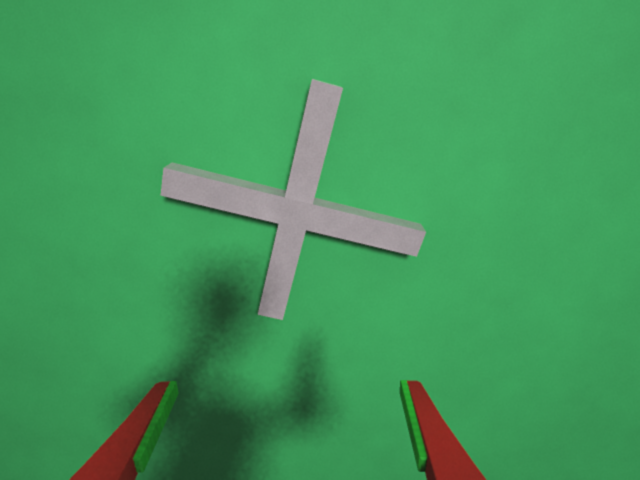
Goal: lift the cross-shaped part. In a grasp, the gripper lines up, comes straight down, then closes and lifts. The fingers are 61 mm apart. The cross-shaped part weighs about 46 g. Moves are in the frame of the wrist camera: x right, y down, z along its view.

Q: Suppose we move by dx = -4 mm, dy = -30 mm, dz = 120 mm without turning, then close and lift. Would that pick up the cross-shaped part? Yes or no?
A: Yes
